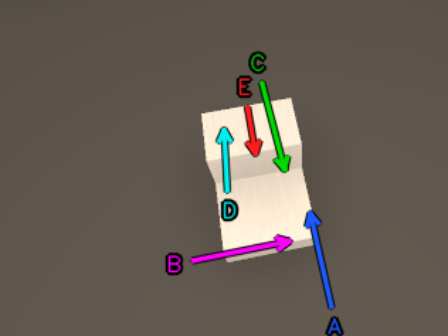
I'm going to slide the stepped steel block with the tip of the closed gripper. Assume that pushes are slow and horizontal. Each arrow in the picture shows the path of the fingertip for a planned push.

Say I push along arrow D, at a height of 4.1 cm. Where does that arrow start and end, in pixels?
From [227, 191] to [224, 129]

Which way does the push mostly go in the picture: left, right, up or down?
up

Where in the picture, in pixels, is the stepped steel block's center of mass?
[257, 167]

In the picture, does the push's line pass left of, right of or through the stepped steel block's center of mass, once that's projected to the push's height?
Left of it

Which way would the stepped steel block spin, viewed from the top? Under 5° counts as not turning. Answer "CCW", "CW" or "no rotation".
CW
